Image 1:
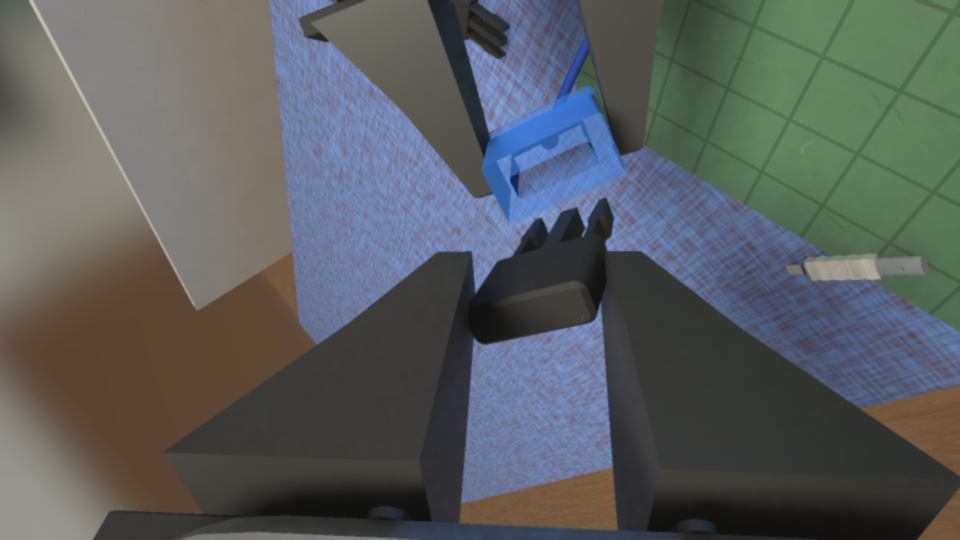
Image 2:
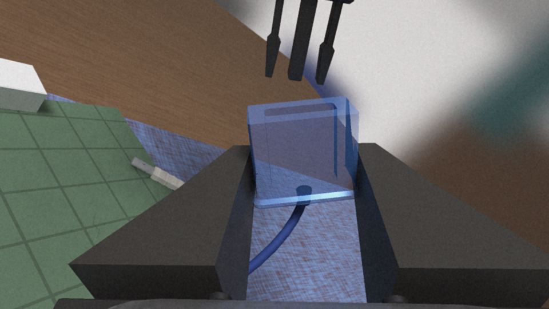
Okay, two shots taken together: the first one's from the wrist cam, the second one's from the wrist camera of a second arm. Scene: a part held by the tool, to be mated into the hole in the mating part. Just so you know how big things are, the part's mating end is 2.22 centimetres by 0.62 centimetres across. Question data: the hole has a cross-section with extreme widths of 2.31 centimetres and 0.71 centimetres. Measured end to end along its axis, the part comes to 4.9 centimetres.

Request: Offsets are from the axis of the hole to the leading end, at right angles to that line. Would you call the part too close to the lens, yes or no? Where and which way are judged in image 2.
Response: No
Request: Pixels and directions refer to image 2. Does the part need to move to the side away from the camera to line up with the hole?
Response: No
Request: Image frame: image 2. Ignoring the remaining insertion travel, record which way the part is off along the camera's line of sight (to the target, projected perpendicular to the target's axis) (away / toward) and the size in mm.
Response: Away, 12 mm
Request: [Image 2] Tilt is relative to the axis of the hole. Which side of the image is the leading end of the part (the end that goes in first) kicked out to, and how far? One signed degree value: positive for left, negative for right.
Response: 14°
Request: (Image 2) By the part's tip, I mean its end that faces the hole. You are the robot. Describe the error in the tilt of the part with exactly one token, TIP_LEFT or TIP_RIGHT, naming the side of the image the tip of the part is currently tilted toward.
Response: TIP_LEFT
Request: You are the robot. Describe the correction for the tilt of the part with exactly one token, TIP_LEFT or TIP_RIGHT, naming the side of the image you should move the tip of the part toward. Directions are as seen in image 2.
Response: TIP_RIGHT
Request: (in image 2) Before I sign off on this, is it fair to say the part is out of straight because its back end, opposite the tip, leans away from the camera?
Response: No
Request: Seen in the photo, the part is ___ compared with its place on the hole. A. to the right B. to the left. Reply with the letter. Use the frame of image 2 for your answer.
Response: B
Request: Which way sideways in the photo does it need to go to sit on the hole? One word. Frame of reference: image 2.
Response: right
